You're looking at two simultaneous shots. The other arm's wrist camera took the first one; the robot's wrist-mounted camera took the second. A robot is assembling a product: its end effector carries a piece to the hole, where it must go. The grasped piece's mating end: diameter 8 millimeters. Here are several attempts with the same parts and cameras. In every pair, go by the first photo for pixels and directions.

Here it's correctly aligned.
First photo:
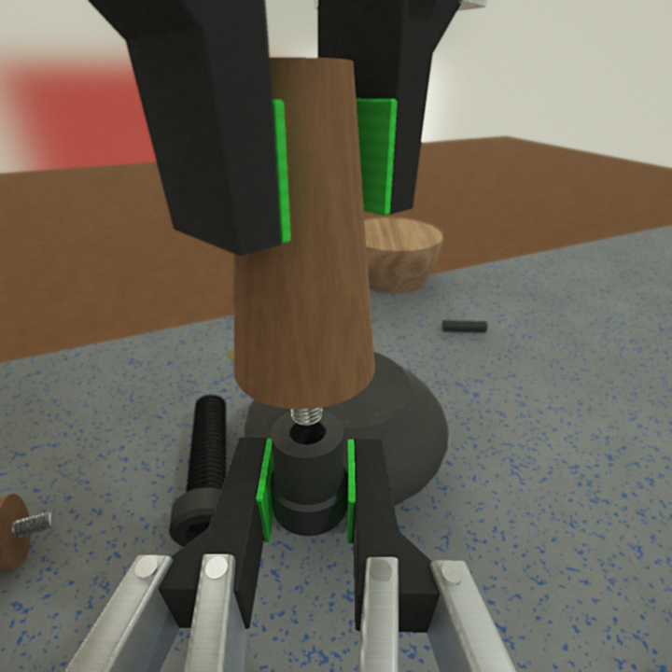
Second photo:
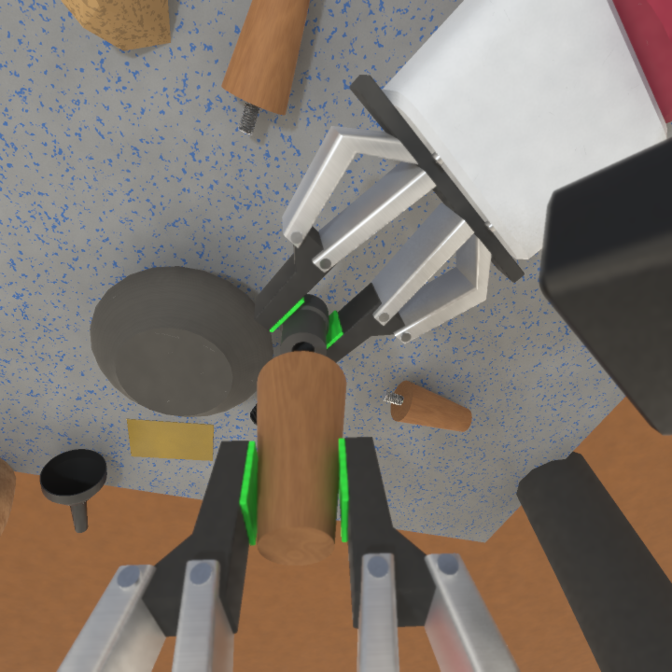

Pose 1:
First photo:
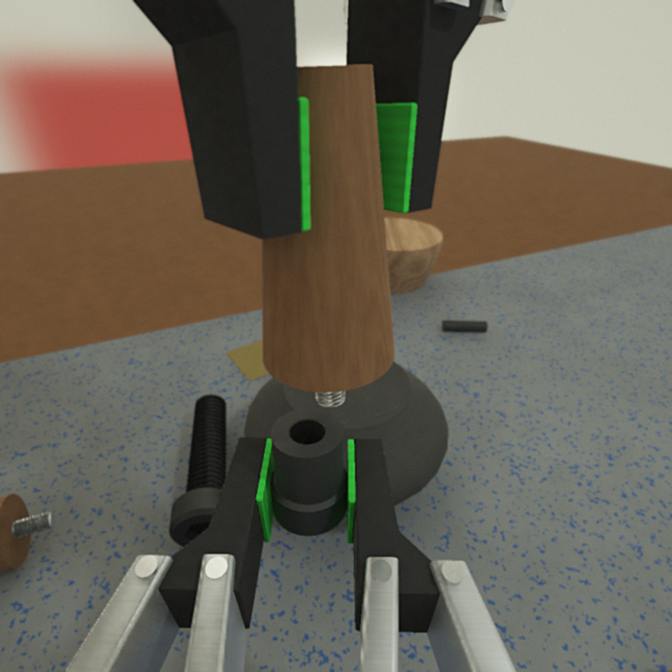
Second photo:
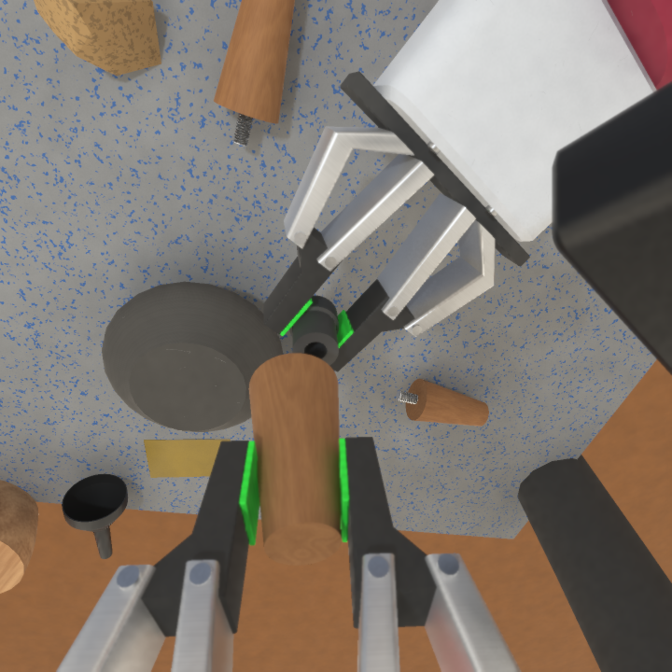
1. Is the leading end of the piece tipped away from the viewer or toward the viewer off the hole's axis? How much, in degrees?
away, 2°

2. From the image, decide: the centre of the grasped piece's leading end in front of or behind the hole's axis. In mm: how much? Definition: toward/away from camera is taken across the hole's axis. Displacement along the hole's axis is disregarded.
behind, 7 mm
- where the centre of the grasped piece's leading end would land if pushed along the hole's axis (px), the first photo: x=330, y=412

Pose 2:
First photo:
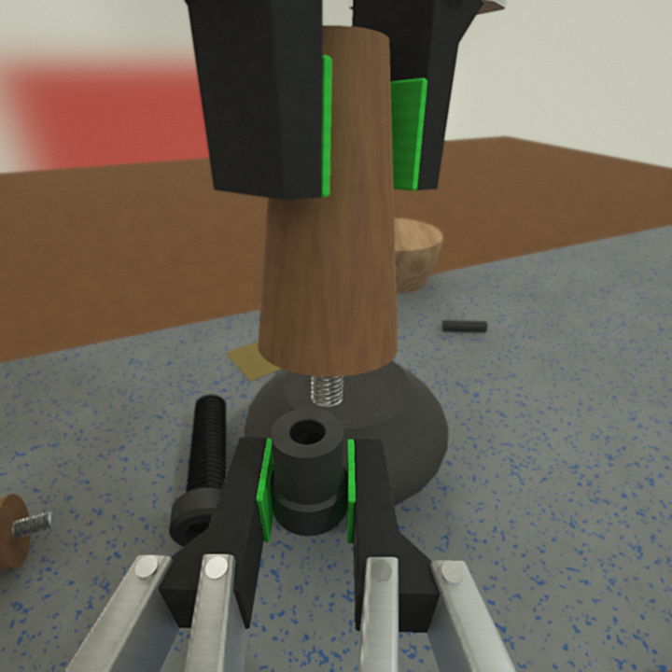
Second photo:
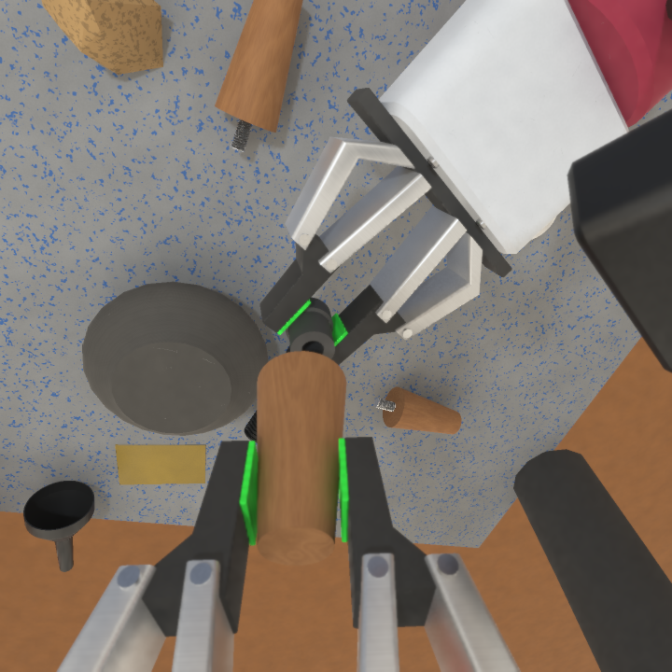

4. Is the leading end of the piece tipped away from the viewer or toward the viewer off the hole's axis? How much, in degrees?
toward, 6°

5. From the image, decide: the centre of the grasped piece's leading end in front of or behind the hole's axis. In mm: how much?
behind, 1 mm
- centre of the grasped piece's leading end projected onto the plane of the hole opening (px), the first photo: x=327, y=427

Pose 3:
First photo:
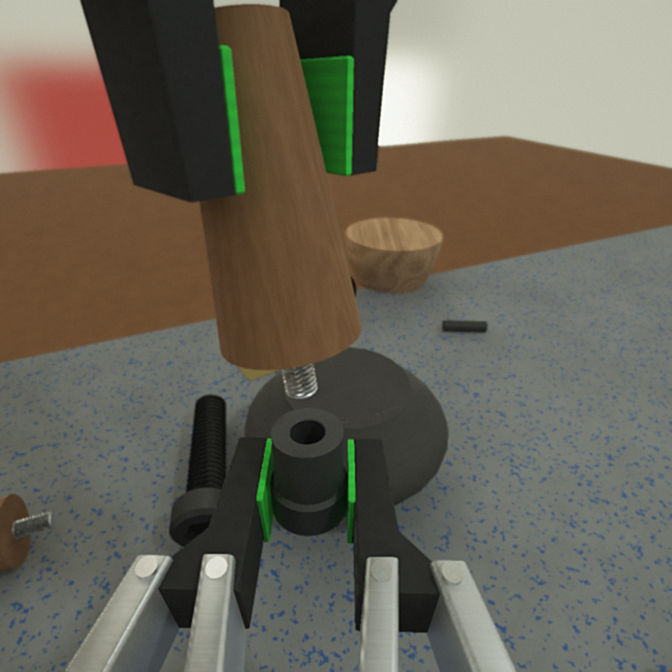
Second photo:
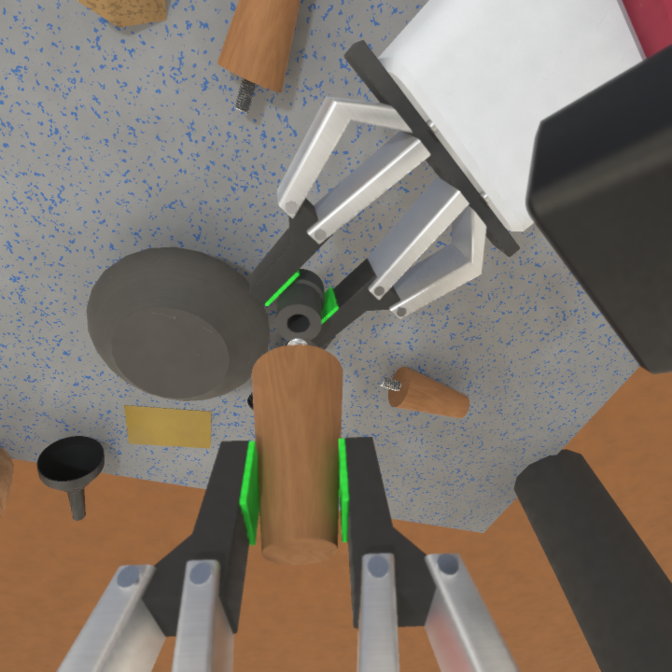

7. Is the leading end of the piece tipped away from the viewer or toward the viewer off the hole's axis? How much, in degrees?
toward, 5°

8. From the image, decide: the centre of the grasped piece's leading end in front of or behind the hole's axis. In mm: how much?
behind, 1 mm
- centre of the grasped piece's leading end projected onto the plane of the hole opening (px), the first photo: x=303, y=427
